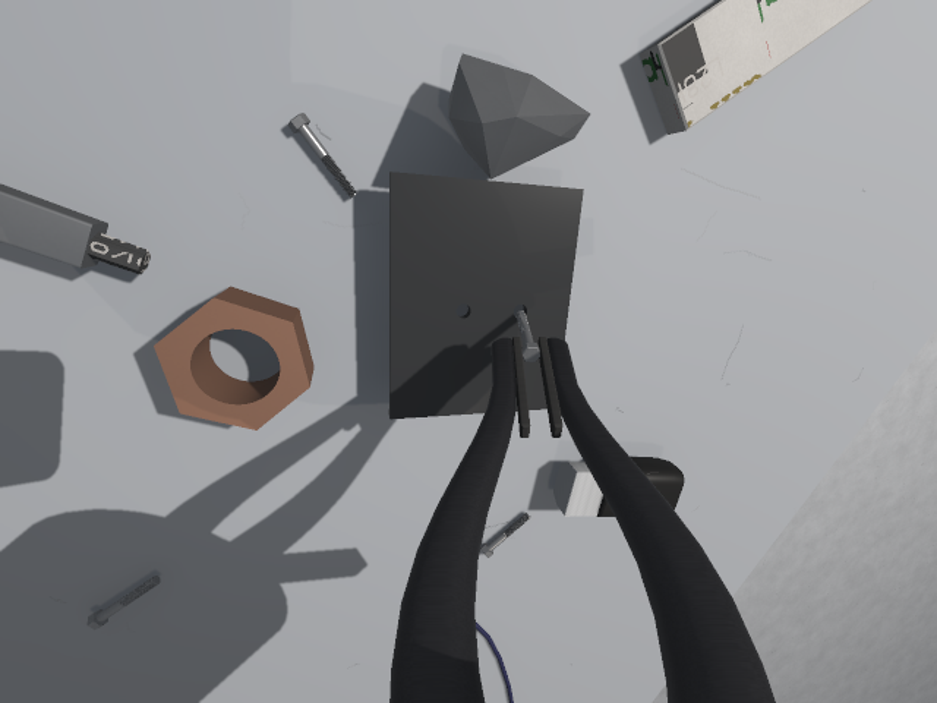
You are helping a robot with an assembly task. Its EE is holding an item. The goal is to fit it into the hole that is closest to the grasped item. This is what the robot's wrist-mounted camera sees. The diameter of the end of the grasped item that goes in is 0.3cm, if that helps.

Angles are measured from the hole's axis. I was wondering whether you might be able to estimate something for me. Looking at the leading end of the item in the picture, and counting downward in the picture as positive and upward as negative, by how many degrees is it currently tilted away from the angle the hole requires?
-13.6°
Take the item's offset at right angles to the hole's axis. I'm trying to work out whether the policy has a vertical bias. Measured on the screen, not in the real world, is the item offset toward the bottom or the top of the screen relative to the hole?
Bottom
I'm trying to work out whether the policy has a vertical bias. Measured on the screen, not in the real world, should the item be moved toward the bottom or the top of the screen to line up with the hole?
Top
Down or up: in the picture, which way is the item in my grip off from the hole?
down
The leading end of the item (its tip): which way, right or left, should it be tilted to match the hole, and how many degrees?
Left, 12.8°
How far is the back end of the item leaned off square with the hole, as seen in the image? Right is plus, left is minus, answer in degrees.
-12.8°
